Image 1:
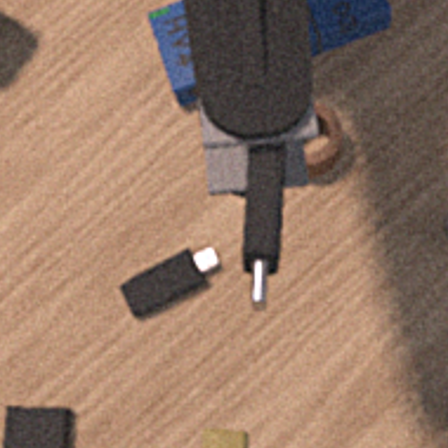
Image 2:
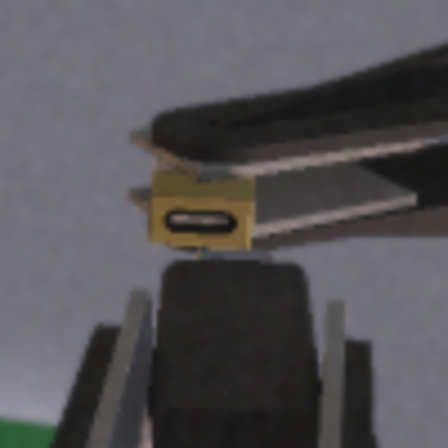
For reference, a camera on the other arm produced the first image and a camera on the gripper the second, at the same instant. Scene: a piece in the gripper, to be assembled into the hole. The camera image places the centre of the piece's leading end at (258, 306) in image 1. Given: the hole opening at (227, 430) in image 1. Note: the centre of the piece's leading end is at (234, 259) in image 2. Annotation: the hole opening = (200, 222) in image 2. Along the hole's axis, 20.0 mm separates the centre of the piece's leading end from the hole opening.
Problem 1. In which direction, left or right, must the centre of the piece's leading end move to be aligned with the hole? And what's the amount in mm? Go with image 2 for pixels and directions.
left, 4 mm

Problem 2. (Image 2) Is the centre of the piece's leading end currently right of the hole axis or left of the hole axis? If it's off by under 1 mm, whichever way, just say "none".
right

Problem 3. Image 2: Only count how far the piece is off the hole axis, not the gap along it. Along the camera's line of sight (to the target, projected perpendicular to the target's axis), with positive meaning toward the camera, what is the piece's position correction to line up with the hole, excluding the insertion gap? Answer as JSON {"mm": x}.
{"mm": -4}
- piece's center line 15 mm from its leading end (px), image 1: (263, 218)
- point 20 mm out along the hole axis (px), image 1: (235, 310)
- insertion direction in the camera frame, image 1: [-0.07, 0.98, -0.20]
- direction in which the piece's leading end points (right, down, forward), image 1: [-0.07, 0.98, -0.20]
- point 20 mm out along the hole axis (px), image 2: (196, 292)
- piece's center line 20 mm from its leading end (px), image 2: (234, 347)
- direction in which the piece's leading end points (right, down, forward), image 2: [0.04, -0.24, 0.97]
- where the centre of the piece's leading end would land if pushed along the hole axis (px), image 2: (233, 192)
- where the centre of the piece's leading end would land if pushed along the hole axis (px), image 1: (251, 431)

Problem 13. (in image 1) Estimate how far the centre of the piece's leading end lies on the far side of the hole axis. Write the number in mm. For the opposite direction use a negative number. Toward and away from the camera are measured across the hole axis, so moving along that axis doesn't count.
-4

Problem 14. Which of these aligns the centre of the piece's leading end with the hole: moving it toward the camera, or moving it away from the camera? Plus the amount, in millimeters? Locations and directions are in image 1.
away, 4 mm
